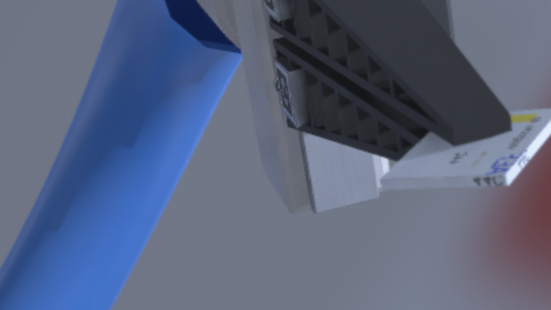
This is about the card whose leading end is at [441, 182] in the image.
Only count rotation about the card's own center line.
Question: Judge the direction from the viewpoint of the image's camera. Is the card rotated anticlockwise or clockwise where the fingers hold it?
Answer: Anticlockwise
